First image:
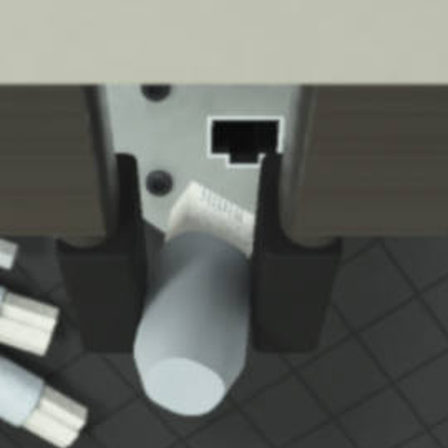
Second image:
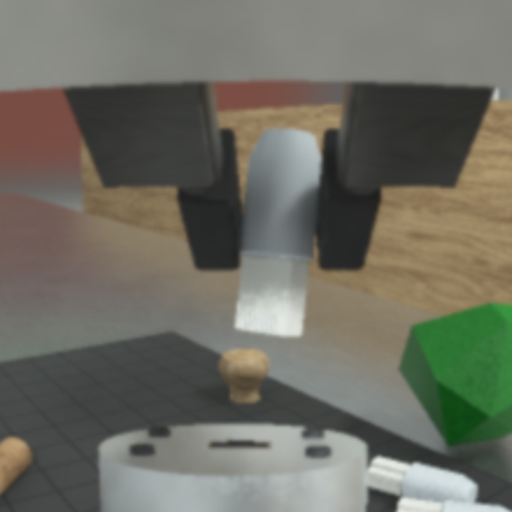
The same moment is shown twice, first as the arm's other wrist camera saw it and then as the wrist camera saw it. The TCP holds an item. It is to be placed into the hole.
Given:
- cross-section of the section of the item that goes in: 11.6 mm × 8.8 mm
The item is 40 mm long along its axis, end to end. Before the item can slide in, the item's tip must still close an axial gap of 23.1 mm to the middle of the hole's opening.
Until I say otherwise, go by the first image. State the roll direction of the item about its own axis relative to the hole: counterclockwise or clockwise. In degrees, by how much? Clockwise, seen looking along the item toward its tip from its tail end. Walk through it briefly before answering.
Across its tip, its midline runs from (181, 194) to (243, 229)
Matched to the hole, that would run from (177, 209) to (248, 214)
So it's rolled about 31° clockwise
So: Clockwise, 31°
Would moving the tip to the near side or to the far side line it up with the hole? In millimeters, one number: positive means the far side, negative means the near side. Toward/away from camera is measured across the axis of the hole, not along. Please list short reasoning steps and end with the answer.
The first image: tip at (212, 212), hole at (244, 137)
The second image: tip at (268, 332), hole at (239, 445)
Let g be the gap along the axis, d the offset away from the first image's camera, and s the offset to the right in the first image
s ≈ -5.9 mm
In the first image it looks 11.4 mm out along the axis: 0.54 g + 0.84 d + 0.03 s = 11.4
In the second image it looks 22.5 mm out along the axis: 0.98 g + 0.19 d = 22.5
Solving: g = 23.2 mm, d = -1.1 mm
So: 1.1
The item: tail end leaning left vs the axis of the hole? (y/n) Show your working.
Tip at (212, 212)
30 mm back along its center line: (192, 335)
If it were straight, that would be at (215, 342)
The difference has a component of 22.0 px left
At about 7.2 px/mm, that's 22.0 / 7.2 = 3.1 mm
Its tail end leans asin(3.1 / 30) = 6° that way, so its tip points right
So: Yes
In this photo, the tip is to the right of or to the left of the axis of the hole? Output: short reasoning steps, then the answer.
Tip at (212, 212), hole at (244, 137)
Gap along the axis ≈ 23.1 mm
Pushed straight in, it lands at (211, 133)
Its miss has a component of 33.2 px left
Scale that way ≈ 5.62 px/mm
Offset = 33.2 / 5.62 = 5.9 mm
So: Left
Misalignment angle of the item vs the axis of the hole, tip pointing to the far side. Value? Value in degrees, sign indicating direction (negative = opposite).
3
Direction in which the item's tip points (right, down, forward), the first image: [0.10, -0.68, 0.72]
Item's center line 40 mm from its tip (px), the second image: (288, 135)
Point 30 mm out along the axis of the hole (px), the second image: (238, 298)
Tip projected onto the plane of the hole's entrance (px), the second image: (268, 446)
